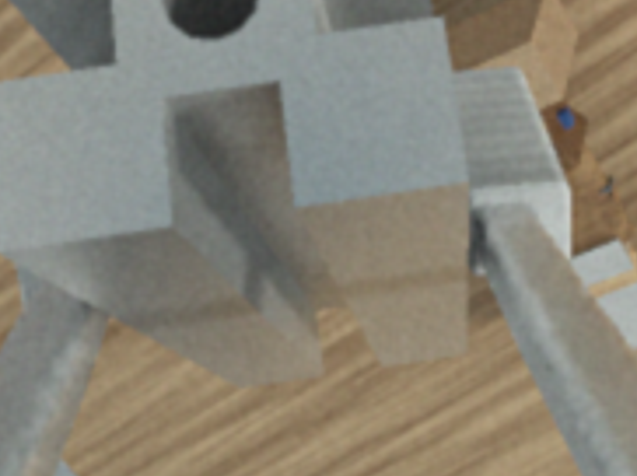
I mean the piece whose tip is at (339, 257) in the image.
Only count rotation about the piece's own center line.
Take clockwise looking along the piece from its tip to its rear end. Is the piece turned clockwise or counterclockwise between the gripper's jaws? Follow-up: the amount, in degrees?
Clockwise, 2°
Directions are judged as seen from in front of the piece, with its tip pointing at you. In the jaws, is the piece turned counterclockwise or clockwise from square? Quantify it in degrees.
Clockwise, 2°
